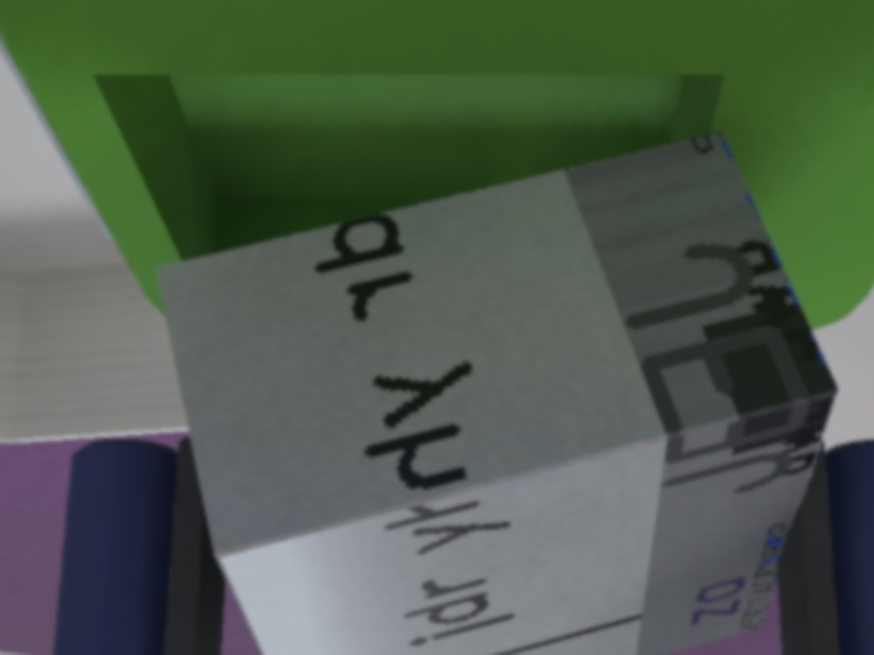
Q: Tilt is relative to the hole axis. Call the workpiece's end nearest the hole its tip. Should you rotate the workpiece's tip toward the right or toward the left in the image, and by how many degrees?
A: Toward the right, 15°
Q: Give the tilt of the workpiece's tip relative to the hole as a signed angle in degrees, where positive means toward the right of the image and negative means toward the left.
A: -15°
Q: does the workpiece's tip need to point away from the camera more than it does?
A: no
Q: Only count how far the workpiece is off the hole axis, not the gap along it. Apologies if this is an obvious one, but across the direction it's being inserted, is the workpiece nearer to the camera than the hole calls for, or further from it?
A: further
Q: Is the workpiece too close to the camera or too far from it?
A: Too far
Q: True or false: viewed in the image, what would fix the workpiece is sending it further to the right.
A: False
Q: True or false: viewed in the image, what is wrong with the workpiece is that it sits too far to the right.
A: True
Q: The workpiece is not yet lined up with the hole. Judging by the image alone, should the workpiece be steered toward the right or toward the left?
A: Toward the left
